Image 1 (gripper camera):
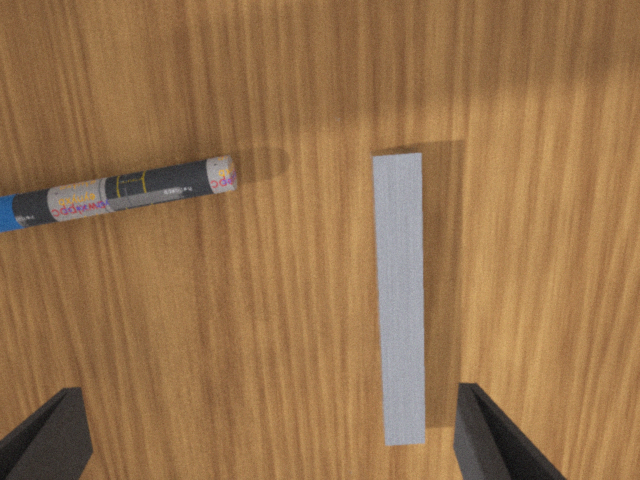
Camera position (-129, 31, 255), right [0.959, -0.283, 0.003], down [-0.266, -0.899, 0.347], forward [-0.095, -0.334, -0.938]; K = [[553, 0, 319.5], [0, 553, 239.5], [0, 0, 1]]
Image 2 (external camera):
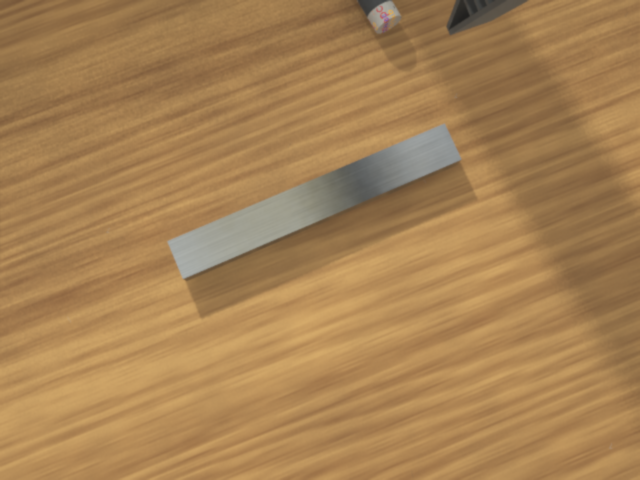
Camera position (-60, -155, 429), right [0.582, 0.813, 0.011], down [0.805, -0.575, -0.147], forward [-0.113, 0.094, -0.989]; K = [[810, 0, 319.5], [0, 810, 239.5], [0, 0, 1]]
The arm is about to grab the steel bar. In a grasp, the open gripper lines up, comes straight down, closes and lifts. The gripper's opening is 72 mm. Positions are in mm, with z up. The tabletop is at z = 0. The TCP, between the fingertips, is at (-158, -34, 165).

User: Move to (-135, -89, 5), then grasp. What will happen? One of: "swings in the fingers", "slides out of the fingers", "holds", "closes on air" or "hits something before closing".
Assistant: holds
